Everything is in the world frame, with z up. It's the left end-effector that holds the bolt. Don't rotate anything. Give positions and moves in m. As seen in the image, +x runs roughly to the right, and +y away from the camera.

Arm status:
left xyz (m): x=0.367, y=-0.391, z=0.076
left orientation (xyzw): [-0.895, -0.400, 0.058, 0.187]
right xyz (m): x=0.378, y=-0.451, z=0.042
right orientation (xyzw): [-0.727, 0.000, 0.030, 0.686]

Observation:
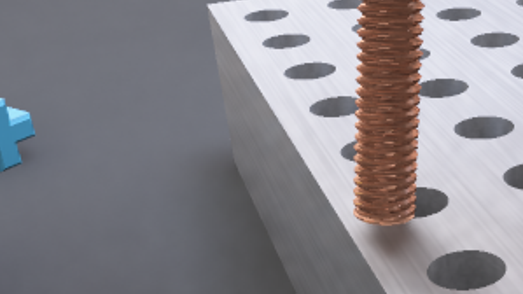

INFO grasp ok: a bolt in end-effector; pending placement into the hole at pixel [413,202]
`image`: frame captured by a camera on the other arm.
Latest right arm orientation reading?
[-0.727, 0.000, 0.030, 0.686]
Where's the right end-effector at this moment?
x=0.378, y=-0.451, z=0.042
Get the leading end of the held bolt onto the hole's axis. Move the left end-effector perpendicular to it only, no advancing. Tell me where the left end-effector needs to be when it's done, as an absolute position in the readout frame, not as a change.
x=0.370, y=-0.385, z=0.076
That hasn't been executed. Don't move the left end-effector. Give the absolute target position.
x=0.367, y=-0.391, z=0.076
